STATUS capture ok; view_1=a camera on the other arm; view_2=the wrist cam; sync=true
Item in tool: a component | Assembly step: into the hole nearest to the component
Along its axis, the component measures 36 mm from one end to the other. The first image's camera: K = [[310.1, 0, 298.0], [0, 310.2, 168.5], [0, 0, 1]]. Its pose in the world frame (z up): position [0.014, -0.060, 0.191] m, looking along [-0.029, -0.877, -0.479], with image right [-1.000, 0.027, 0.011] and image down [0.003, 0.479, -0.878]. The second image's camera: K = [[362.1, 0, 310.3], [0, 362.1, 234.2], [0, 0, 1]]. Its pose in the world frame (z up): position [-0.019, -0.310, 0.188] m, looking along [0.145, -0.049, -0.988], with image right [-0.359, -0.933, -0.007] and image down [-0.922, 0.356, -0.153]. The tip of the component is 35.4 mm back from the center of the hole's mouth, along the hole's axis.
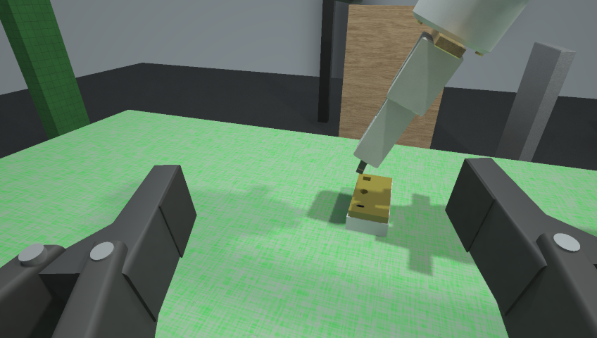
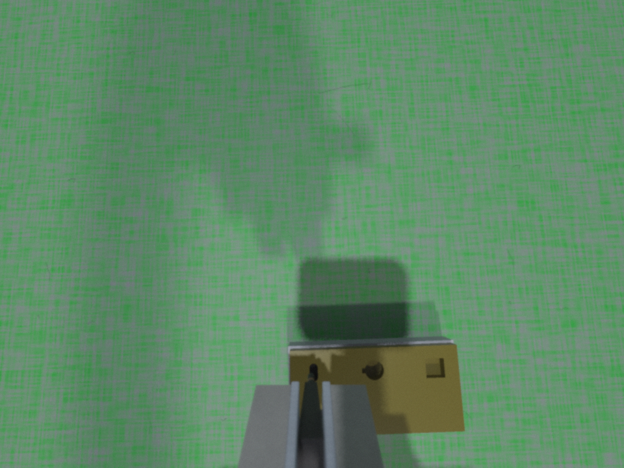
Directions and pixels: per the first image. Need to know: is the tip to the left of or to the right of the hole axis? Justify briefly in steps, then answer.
Tip at (359, 172), hole at (360, 206)
Gap along the axis ≈ 35.4 mm
Pushed straight in, it lands at (355, 205)
Its miss has a component of 5.3 px to the left
Scale that way ≈ 1.09 px/mm
Offset = 5.3 / 1.09 = 4.9 mm
Final answer: left
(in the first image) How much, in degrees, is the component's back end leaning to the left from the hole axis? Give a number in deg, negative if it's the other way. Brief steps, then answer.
Tip at (359, 172)
10 mm back along its center line: (363, 163)
If it were straight, that would be at (360, 162)
The difference has a component of 3.1 px to the right
At about 1.17 px/mm, that's 3.1 / 1.17 = 2.6 mm
Its back end leans asin(2.6 / 10) = 15° that way, so its tip points to the left
Final answer: -15
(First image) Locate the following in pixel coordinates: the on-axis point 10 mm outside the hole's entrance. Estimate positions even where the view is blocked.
(361, 197)
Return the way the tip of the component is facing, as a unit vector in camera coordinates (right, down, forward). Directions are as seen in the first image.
[-0.26, 0.80, 0.54]
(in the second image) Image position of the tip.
(311, 380)
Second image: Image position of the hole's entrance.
(313, 372)
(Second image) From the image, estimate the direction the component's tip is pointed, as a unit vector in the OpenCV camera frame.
[0.00, -0.11, 0.99]
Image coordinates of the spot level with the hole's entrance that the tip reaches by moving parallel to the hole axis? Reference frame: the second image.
(311, 361)
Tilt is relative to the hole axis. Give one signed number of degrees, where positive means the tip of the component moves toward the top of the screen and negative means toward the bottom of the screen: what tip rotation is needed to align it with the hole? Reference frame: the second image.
-15
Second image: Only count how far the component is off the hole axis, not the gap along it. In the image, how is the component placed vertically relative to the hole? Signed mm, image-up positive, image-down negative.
+4.8 mm
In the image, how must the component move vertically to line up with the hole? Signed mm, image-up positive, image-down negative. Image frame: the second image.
-4.8 mm
